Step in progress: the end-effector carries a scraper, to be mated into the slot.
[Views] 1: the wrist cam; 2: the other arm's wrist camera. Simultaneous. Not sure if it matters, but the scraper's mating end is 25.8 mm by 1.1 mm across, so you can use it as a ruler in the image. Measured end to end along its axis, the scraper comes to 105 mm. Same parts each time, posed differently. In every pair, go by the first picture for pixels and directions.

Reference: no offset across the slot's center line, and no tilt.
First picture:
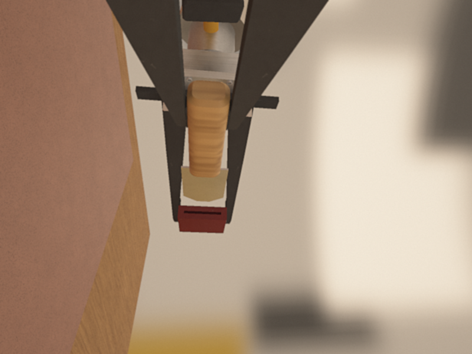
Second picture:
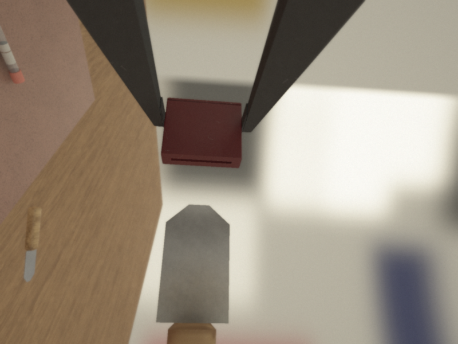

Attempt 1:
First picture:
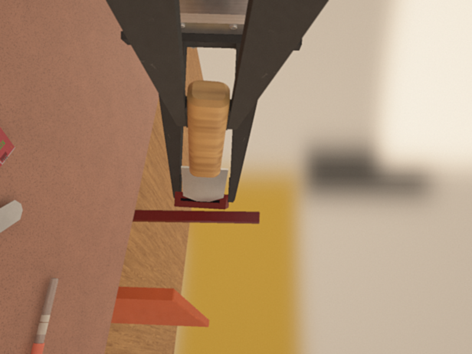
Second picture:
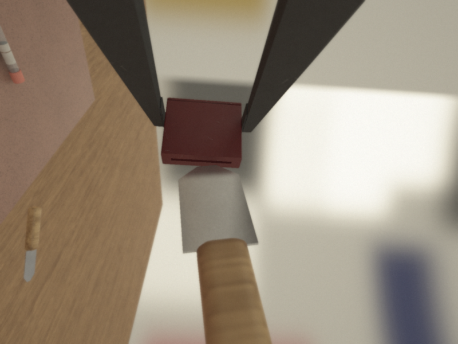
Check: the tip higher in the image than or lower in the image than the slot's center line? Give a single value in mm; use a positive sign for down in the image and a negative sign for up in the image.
0

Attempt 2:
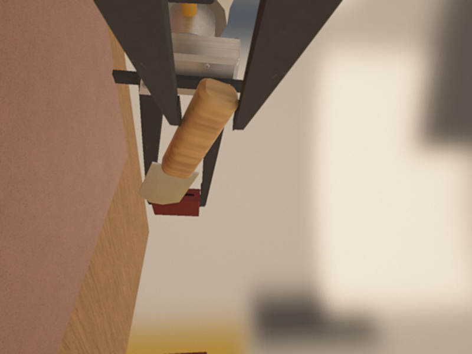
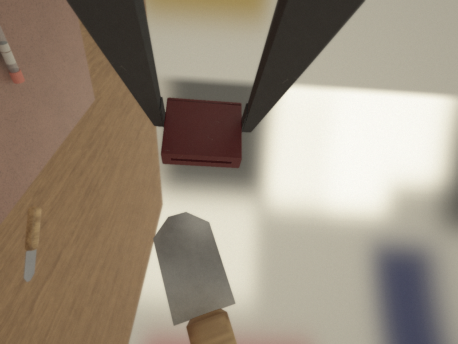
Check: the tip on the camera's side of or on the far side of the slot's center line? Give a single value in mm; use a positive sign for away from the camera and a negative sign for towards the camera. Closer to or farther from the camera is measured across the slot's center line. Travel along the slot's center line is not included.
-13

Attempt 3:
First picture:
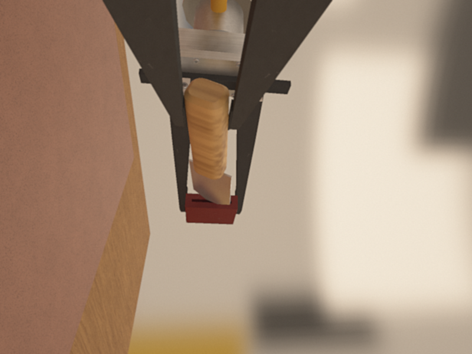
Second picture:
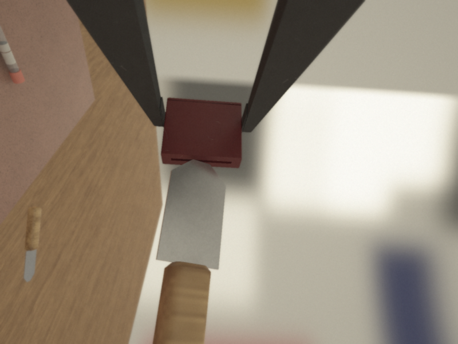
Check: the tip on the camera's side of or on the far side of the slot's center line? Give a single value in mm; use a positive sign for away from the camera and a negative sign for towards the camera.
0
